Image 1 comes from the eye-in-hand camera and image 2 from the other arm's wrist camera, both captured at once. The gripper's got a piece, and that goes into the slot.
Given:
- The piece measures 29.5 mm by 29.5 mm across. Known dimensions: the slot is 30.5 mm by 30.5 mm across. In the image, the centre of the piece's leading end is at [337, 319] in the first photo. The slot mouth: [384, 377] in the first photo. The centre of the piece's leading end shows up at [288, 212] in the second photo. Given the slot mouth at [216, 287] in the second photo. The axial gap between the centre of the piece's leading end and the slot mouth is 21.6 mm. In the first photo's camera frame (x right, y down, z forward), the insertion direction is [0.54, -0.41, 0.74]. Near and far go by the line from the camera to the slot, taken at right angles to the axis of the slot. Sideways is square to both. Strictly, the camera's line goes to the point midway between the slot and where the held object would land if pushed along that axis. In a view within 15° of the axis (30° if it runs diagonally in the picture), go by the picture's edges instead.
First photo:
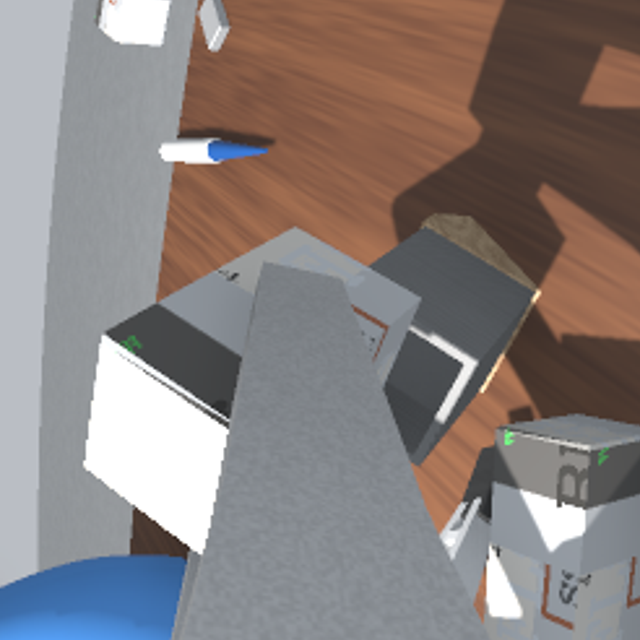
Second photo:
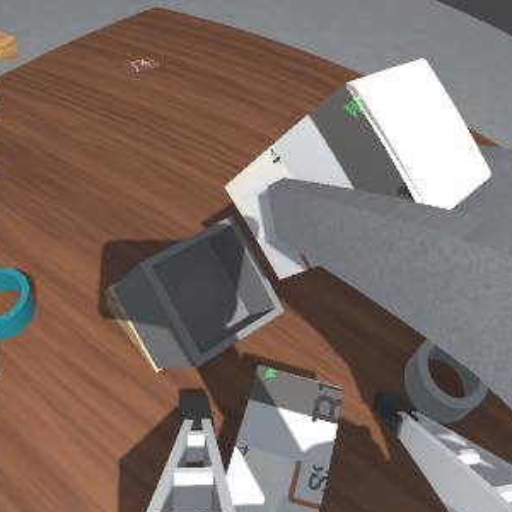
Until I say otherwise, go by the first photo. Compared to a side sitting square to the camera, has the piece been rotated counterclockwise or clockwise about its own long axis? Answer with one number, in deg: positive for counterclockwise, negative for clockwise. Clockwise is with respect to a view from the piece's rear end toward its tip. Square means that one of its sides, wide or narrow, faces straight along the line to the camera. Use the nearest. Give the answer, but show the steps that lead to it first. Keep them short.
Across its tip, its midline runs from [283, 286] to [394, 353]
Square to the camera, that would run from [296, 265] to [378, 372]
So it's rolled about 27° counterclockwise
So: 27

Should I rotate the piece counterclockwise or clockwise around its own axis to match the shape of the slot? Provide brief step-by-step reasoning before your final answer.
Across its tip, its midline runs from [283, 286] to [394, 353]
Matched to the slot, that would run from [283, 284] to [393, 354]
So it's rolled about 2° counterclockwise
So: Clockwise

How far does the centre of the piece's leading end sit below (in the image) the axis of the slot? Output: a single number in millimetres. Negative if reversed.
-16.6

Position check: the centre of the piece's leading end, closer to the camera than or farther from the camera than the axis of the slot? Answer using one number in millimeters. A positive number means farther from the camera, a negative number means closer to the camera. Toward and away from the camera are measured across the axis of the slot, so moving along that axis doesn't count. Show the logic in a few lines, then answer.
The first photo: tip at [337, 319], slot at [384, 377]
The second photo: tip at [288, 212], slot at [216, 287]
Let g be the gap along the axis, d the offset away from the first photo's camera, and s the offset downward in the first photo
s ≈ -16.6 mm
In the first photo it looks -1.3 mm out along the axis: 0.61 g + 0.79 d + 0.06 s = -1.3
In the second photo it looks 27.9 mm out along the axis: 0.42 g - 0.88 d - 0.23 s = 27.9
Solving: g = 21.6 mm, d = -17.1 mm
So: -17.1

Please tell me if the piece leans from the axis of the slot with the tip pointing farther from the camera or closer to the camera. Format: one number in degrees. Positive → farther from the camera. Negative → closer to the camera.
0

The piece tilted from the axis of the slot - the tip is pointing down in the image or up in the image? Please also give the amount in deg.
0 deg
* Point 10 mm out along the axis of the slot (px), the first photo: [365, 395]
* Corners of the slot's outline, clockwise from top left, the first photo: [353, 294], [464, 364], [413, 455], [314, 388]
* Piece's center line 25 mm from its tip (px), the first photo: [270, 370]
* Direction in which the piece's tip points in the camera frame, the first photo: [0.54, -0.41, 0.73]
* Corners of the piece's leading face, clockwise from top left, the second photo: [227, 189], [295, 155], [341, 234], [278, 275]
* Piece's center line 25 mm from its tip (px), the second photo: [338, 182]
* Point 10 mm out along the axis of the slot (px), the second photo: [230, 281]
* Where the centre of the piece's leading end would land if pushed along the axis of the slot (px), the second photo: [254, 232]
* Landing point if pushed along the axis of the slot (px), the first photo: [383, 283]

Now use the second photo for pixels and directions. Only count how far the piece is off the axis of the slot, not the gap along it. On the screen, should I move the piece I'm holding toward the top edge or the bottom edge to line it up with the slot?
bottom

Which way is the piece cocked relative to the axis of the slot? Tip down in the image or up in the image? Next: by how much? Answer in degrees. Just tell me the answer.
0 deg
